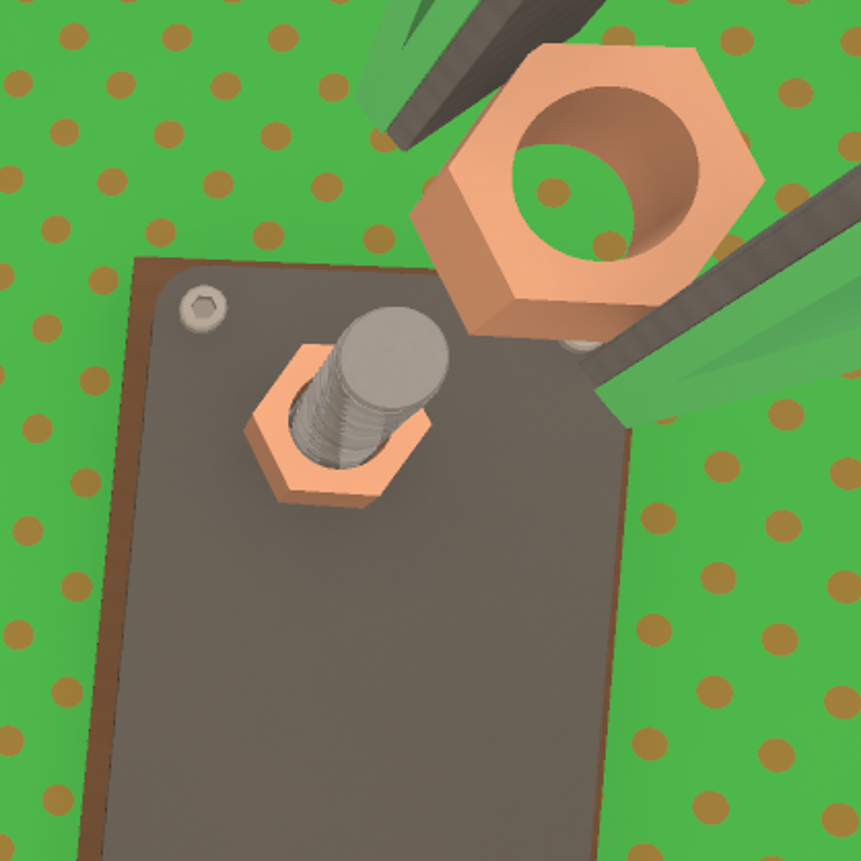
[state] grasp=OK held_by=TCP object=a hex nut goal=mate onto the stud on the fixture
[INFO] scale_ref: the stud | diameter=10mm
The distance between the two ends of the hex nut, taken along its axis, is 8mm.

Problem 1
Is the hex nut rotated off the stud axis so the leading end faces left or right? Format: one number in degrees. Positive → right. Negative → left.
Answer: -2.9
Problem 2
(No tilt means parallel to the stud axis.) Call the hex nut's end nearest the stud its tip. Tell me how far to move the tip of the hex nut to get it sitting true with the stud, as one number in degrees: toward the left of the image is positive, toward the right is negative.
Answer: -2.9°
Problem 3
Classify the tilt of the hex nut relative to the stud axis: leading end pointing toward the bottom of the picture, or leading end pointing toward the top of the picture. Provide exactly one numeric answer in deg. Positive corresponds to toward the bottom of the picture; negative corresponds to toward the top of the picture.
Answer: -1.3
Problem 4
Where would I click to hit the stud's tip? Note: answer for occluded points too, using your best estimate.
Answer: (393, 358)
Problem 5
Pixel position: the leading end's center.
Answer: (548, 223)
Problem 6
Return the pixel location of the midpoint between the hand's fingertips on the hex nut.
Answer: (575, 197)
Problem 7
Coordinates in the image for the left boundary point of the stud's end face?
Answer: (337, 360)
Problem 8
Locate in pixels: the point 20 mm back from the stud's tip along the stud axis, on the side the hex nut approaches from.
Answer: (456, 284)
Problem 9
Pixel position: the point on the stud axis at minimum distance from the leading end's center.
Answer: (493, 241)
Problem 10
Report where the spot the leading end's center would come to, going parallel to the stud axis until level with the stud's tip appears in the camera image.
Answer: (434, 344)
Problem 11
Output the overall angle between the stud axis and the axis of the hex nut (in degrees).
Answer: 3.2
